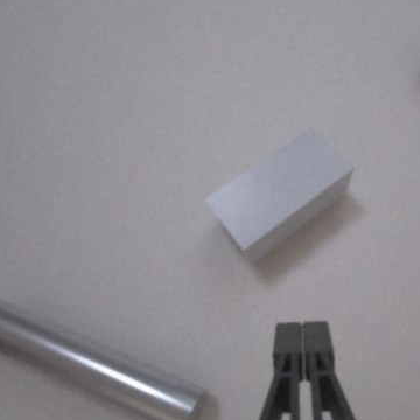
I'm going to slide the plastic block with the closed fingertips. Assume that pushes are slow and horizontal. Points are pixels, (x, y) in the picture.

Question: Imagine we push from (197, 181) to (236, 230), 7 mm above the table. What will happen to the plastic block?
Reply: It slides, and turns counterclockwise by about 30° (seen from above).
